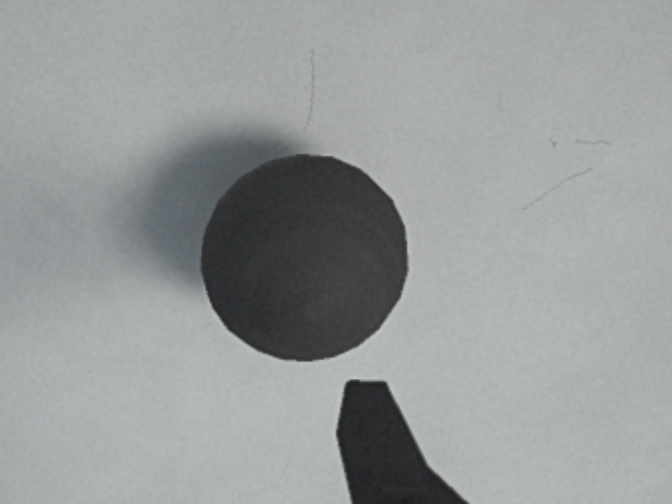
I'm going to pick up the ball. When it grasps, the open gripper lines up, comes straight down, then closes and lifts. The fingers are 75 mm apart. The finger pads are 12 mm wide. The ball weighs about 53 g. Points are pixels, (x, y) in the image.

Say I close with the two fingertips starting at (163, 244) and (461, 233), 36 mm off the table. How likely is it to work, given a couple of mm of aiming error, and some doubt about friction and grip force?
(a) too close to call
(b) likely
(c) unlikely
a
